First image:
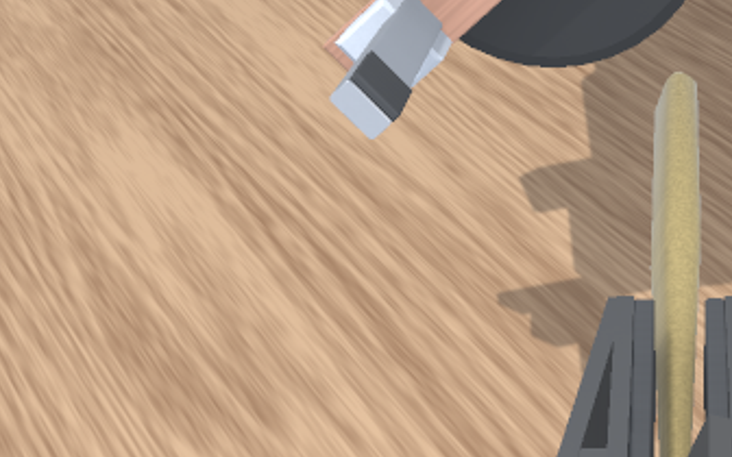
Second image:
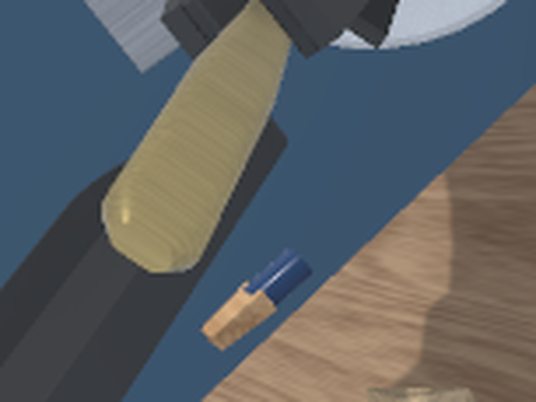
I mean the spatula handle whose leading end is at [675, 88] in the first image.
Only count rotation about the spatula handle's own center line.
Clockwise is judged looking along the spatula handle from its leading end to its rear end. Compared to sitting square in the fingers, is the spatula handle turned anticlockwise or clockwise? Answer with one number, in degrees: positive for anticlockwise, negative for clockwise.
18
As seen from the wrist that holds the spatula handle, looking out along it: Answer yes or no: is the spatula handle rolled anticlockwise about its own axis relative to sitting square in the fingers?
no
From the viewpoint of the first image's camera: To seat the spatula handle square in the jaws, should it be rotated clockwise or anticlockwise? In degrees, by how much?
18 degrees anticlockwise
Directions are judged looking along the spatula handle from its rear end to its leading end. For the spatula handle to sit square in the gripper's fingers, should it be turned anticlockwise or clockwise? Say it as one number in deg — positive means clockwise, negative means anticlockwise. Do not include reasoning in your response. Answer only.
-18
